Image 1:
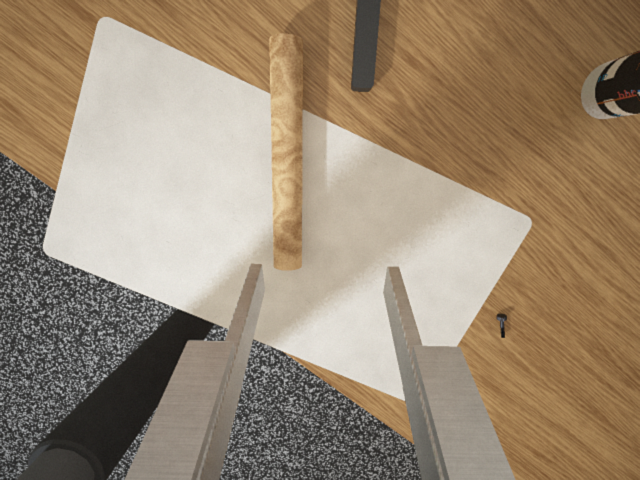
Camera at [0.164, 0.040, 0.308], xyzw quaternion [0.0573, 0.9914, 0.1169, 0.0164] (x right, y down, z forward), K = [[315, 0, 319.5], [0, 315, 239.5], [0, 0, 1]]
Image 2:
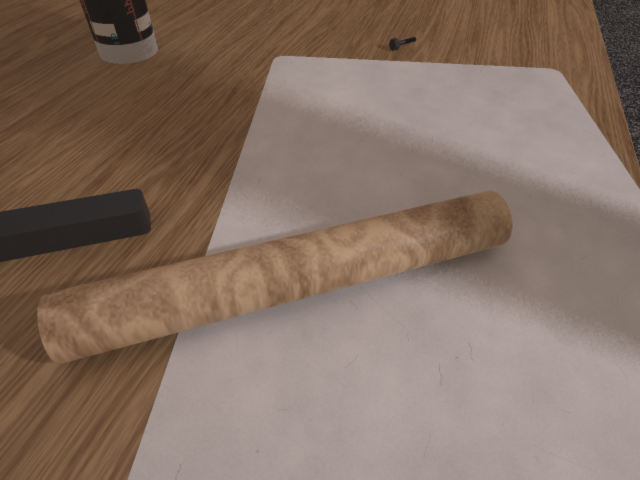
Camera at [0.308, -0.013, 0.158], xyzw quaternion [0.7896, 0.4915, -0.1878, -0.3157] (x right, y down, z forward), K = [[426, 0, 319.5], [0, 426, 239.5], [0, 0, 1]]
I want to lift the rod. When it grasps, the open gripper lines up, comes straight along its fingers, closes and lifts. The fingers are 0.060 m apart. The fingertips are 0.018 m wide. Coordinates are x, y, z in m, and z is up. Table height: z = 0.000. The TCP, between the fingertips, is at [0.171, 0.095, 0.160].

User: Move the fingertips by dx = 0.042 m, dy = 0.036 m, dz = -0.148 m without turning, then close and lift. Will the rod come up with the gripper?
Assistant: Yes

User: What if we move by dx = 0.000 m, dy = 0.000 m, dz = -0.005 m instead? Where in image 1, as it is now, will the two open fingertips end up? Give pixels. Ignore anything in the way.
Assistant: [265, 274] and [383, 276]

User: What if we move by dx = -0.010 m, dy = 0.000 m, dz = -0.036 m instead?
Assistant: [291, 254] and [390, 256]

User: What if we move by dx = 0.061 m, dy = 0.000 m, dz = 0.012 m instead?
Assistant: [130, 300] and [257, 302]

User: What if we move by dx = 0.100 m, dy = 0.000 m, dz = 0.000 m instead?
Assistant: [72, 297] and [188, 300]

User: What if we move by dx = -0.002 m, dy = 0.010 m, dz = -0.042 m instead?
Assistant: [282, 269] and [377, 270]

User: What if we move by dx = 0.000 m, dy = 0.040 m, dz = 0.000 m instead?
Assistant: [275, 348] and [390, 350]

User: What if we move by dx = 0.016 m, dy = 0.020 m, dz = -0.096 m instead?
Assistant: [271, 261] and [345, 262]

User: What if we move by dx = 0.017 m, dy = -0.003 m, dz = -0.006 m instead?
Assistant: [233, 271] and [349, 273]
